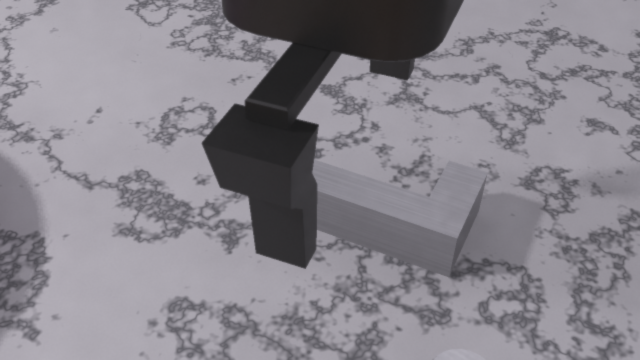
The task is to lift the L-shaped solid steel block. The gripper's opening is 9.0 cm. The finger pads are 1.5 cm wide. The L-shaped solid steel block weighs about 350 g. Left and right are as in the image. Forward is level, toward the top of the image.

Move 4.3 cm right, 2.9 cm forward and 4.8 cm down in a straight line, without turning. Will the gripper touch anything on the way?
No.
